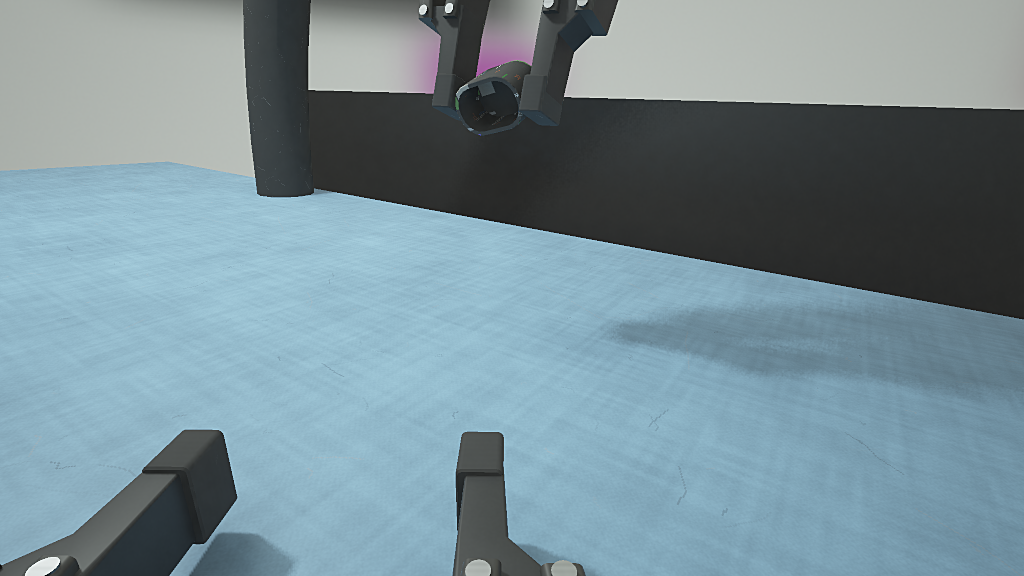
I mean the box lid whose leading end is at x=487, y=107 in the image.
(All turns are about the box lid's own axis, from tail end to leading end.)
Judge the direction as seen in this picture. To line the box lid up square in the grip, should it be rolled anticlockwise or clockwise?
clockwise
